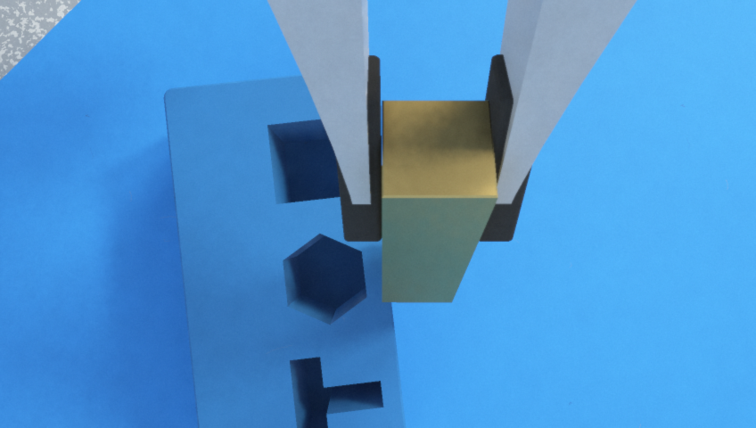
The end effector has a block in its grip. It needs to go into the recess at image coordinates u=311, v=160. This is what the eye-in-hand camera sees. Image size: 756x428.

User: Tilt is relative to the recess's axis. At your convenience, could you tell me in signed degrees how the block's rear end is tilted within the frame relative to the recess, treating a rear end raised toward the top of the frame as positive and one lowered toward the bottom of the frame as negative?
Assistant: +21°
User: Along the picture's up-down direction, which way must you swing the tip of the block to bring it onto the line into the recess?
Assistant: Upward
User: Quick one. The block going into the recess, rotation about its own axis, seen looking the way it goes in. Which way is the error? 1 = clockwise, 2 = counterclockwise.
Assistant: 1
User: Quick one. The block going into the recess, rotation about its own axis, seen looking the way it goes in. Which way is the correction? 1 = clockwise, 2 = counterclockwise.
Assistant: 2
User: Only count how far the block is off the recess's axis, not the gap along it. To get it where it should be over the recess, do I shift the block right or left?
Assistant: left
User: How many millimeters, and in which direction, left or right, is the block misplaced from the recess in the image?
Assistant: 31 mm, right
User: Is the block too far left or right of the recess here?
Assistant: right
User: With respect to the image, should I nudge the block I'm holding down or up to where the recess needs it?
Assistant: up
